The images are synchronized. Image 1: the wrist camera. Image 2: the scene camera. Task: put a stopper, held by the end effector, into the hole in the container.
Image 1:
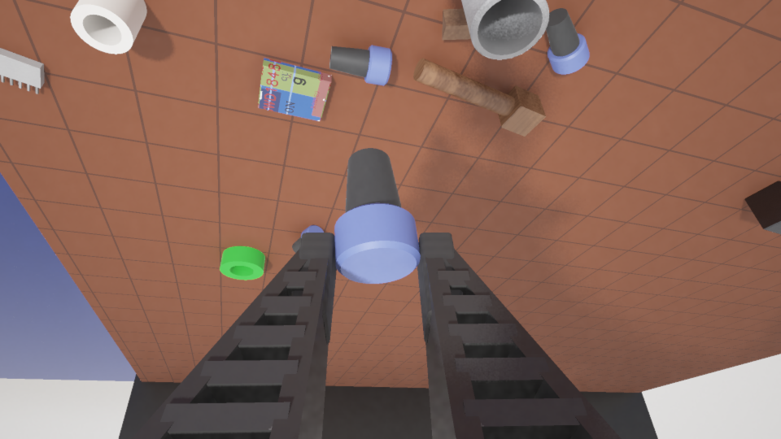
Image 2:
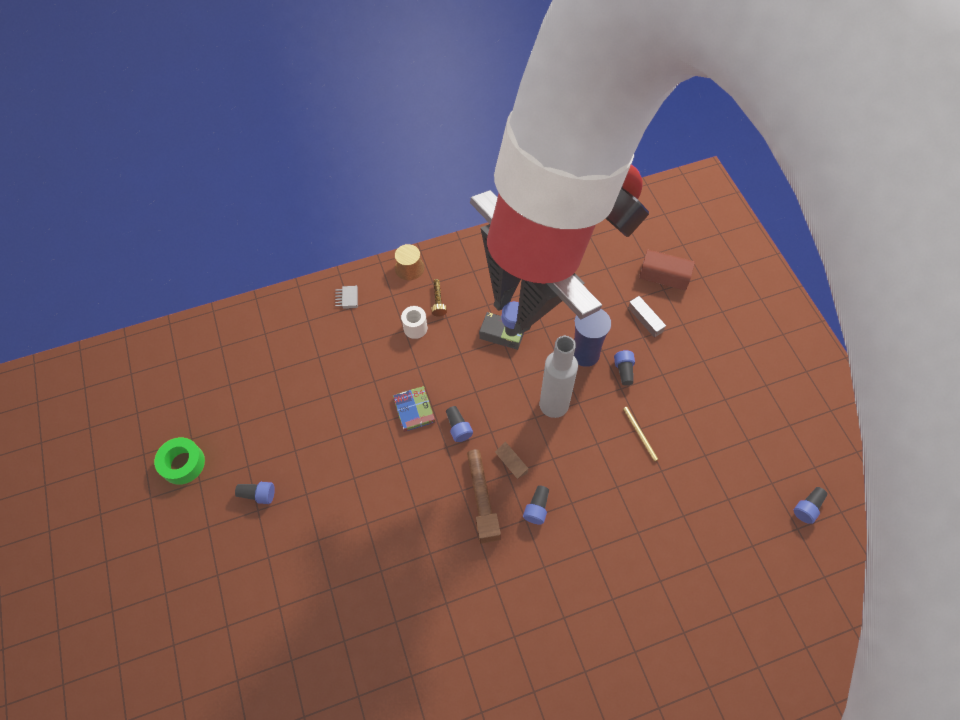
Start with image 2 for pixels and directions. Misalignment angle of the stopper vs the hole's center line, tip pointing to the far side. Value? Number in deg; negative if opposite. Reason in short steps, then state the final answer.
If it were straight, the stopper would be seen about 30° from end-on
It's seen about 28° from end-on
Its rear end leans 30 - 28 = 2° to the near side, so its tip points to the far side
Answer: 2
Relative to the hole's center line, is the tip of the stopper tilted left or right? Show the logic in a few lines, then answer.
Tip at [511, 330]
20 mm back along its center line: [513, 317]
If it were straight, that would be at [512, 316]
The difference has a component of 1.2 px right
At about 1.38 px/mm, that's 1.2 / 1.38 = 0.9 mm
Its rear end leans asin(0.9 / 20) = 3° that way, so its tip points left
Answer: left
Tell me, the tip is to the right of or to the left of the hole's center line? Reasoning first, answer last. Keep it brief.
Tip at [511, 330], hole at [565, 344]
Gap along the axis ≈ 10.2 mm
Pushed straight in, it lands at [511, 337]
Its miss has a component of 54.3 px left
Scale that way ≈ 1.32 px/mm
Offset = 54.3 / 1.32 = 41.1 mm
Answer: left
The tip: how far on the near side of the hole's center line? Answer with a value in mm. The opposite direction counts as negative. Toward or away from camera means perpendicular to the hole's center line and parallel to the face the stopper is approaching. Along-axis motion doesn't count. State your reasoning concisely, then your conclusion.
Image 2: tip at [511, 330], hole at [565, 344]
Image 1: tip at [369, 162], hole at [509, 27]
Let g be the gap along the axis, d the offset away from image 2's camera, and s the offset to the right in image 2
s ≈ -41.0 mm
In image 2 it looks 3.2 mm out along the axis: 0.49 g + 0.87 d + 0.06 s = 3.2
In image 1 it looks 14.3 mm out along the axis: 0.59 g - 0.78 d - 0.22 s = 14.3
Solving: g = 10.1 mm, d = 0.8 mm
Answer: -0.8
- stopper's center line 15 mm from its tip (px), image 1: [373, 213]
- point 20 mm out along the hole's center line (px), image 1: [532, 93]
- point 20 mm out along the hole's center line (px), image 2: [567, 331]
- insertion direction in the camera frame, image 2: [0.01, 0.46, 0.89]
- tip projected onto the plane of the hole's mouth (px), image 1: [368, 132]
